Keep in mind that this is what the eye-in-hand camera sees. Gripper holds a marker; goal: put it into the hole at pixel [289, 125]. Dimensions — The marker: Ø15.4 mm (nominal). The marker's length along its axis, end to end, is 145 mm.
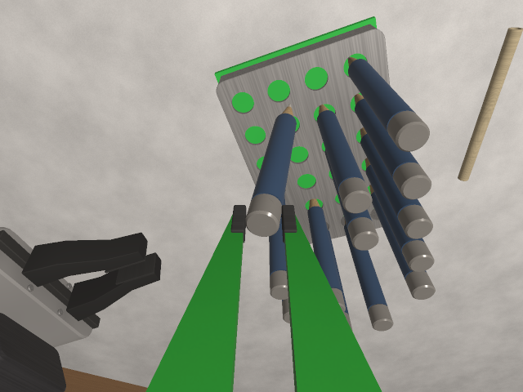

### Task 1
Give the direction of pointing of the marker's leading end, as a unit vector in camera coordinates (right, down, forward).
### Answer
[0.15, -0.59, 0.79]

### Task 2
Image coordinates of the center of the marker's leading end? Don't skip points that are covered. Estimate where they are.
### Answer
[289, 105]

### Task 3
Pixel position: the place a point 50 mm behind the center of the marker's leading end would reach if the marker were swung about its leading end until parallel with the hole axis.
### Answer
[294, 133]

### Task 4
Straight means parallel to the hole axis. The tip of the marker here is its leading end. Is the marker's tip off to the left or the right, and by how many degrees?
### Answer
The right, 8.4°

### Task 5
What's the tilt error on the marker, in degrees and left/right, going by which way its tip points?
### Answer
8.4° right

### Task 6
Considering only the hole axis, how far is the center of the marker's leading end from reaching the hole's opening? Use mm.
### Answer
4.9 mm

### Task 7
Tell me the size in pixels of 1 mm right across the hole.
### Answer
1.2

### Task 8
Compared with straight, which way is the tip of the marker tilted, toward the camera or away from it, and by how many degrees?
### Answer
Away from the camera, 1.7°

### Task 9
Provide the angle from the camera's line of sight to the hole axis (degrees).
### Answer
24.7 degrees

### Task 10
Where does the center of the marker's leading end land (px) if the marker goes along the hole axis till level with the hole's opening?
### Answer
[289, 102]

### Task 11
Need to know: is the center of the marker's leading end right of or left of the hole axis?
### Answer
Right

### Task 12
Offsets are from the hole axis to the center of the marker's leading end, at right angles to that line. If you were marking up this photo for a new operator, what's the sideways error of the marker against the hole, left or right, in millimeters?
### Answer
Right, 3.0 mm

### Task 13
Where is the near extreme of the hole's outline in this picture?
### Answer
[287, 115]

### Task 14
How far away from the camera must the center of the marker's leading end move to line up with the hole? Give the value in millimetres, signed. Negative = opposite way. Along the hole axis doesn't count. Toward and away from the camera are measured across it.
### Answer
+19.1

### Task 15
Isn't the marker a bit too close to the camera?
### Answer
Yes
